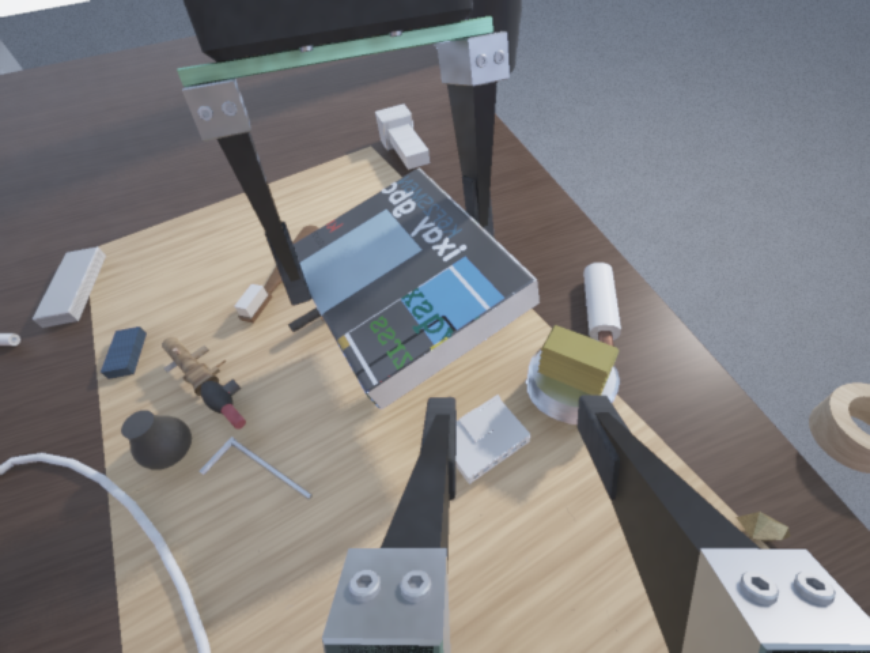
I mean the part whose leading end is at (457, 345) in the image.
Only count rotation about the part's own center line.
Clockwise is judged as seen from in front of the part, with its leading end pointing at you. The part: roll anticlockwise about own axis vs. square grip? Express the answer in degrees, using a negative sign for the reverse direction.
14
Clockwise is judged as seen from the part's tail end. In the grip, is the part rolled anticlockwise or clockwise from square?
clockwise
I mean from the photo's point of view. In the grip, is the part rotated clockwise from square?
no
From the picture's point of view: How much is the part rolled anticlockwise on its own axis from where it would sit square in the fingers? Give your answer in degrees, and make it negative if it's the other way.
14
